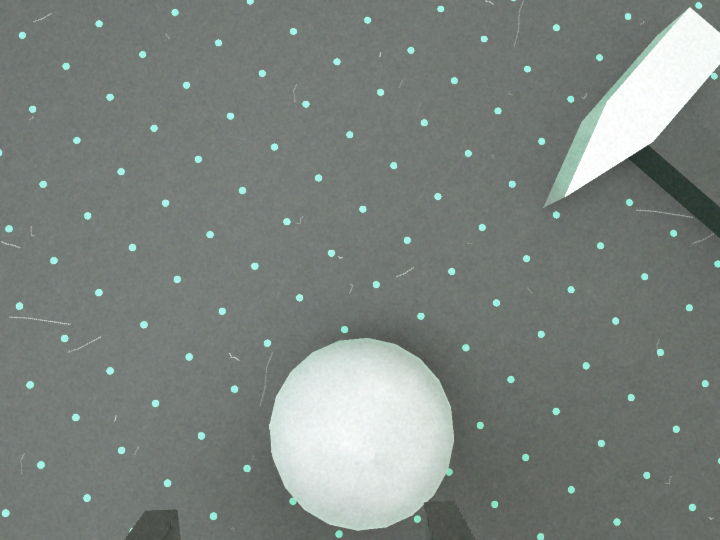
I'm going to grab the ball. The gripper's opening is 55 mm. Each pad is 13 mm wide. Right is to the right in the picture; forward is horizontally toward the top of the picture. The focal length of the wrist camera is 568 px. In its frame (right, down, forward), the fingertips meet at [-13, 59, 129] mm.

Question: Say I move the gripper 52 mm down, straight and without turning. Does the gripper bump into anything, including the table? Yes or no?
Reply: Yes
